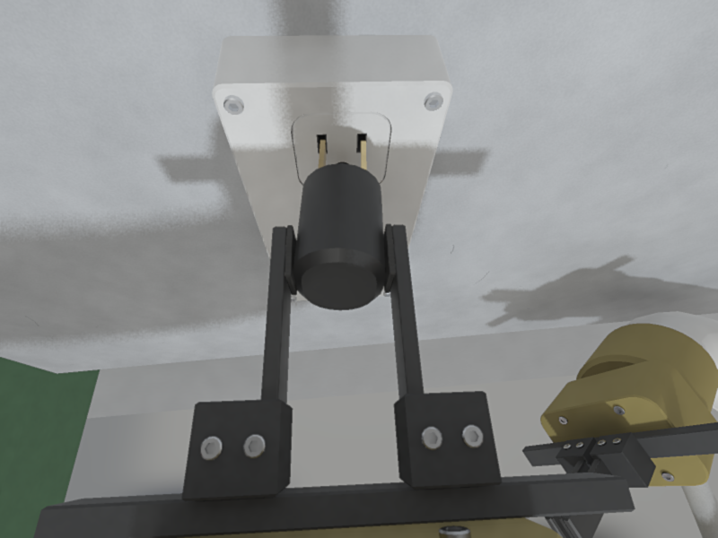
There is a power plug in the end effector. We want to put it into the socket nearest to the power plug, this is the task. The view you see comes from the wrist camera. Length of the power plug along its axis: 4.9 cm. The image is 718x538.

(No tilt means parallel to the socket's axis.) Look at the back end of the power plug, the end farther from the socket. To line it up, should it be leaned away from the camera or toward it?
Away

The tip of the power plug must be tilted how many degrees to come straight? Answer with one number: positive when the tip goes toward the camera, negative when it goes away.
+4°

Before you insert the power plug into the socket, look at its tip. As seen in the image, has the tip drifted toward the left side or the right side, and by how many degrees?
The right side, 4 degrees
